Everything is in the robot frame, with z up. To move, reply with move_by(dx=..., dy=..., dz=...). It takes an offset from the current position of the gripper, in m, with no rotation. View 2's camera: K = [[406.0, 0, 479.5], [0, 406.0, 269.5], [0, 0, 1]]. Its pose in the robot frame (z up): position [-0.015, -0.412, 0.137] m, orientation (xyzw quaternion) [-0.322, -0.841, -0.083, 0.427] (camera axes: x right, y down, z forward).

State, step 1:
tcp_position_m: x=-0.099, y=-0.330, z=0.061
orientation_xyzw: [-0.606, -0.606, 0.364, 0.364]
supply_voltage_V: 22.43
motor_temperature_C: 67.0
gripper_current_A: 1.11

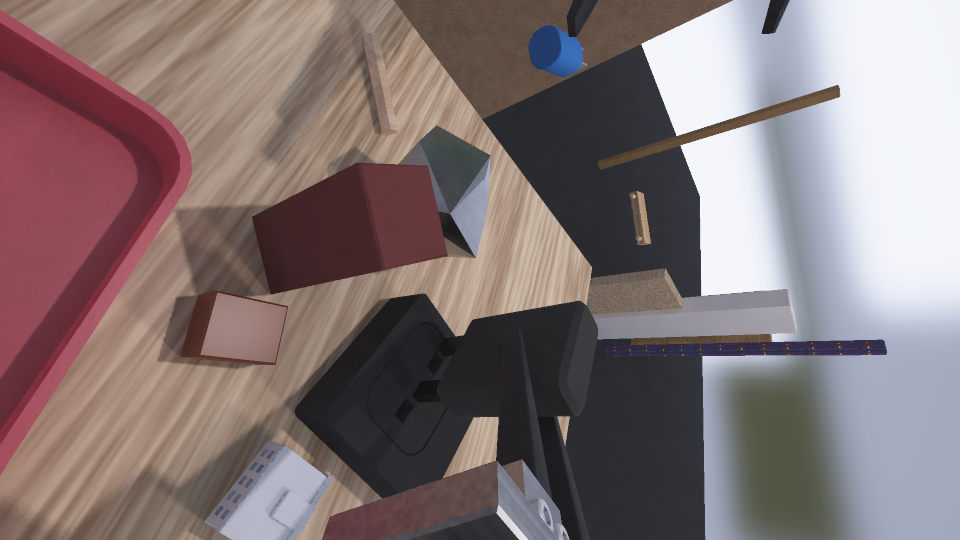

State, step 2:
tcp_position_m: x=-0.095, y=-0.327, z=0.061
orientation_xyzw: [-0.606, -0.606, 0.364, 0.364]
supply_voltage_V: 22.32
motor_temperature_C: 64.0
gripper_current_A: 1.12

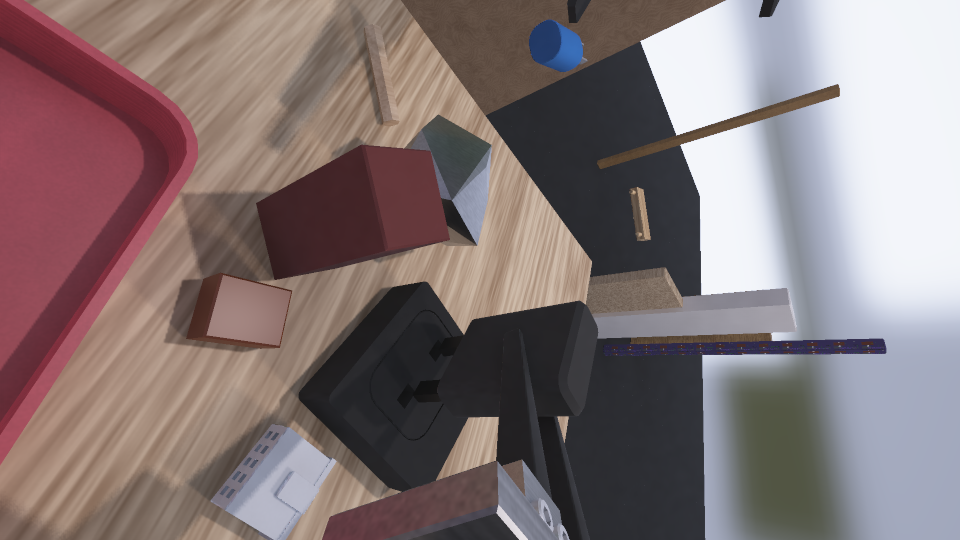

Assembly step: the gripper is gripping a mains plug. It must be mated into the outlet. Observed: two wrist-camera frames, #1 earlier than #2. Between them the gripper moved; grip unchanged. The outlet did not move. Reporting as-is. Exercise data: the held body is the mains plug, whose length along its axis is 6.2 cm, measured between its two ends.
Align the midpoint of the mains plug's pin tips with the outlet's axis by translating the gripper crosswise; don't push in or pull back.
move_by(dx=0.003, dy=-0.001, dz=0.000)

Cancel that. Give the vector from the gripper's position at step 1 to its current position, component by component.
x=0.004, y=0.003, z=0.000
